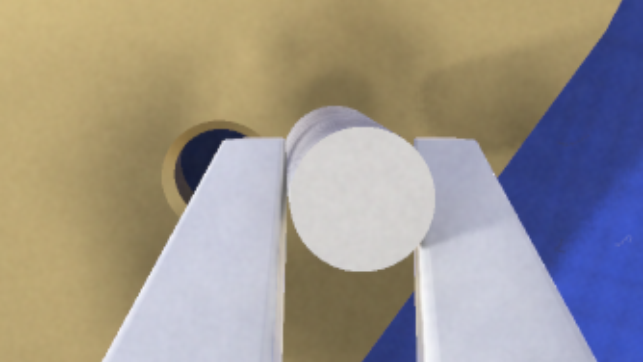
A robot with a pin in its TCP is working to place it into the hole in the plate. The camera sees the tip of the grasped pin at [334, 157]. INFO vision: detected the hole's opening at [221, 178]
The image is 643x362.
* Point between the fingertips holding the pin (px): [349, 157]
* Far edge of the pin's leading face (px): [323, 207]
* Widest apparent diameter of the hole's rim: 97 px
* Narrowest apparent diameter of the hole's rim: 92 px
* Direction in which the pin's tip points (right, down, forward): [-0.07, -0.06, 1.00]
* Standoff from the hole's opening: 10.4 mm
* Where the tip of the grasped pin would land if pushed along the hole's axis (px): [335, 132]
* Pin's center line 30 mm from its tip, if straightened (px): [329, 258]

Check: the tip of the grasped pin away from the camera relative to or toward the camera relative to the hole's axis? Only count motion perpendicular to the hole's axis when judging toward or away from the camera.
Toward

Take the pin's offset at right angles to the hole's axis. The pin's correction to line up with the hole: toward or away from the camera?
Away

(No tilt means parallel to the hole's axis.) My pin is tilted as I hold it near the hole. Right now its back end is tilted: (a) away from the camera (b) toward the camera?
b

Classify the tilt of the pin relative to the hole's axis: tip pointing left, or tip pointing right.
Left

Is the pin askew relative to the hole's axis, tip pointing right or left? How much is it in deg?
Left, 2°
